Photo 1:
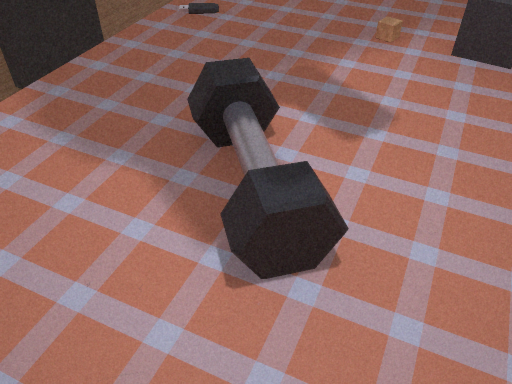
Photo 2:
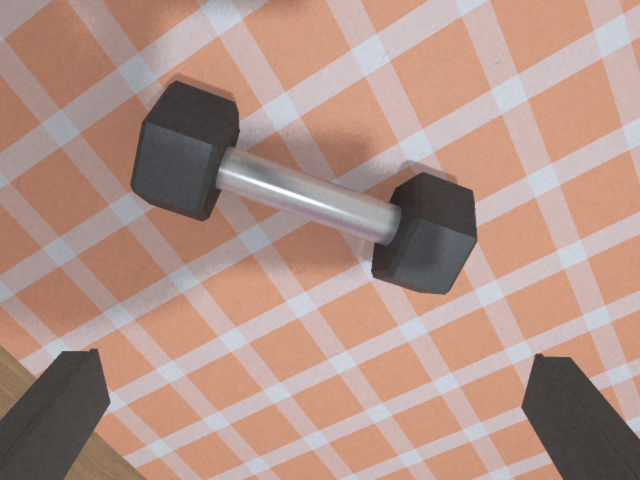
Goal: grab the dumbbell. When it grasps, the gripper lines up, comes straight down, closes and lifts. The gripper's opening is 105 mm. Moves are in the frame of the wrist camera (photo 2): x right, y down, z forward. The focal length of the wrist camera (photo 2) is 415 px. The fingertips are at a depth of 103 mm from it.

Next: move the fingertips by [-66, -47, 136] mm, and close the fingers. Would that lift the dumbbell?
No
